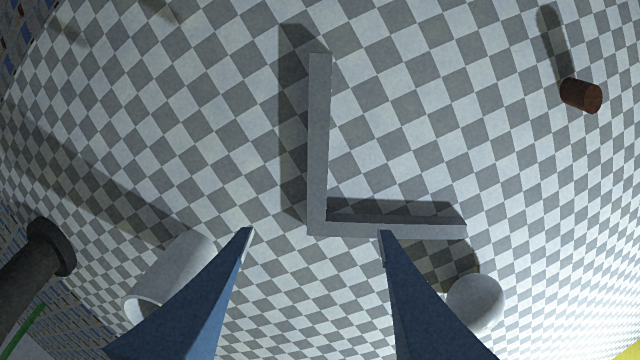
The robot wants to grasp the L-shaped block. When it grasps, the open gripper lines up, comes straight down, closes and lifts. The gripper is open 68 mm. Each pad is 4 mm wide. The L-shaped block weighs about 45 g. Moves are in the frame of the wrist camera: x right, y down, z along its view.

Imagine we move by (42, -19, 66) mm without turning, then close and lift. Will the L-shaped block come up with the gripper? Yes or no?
No

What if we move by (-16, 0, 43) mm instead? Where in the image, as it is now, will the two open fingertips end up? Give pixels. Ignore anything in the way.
(244, 219) and (341, 221)

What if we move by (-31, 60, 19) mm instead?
(219, 309) and (319, 317)

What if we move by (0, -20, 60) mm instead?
(270, 190) and (362, 191)

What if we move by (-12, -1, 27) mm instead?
(245, 221) and (351, 224)
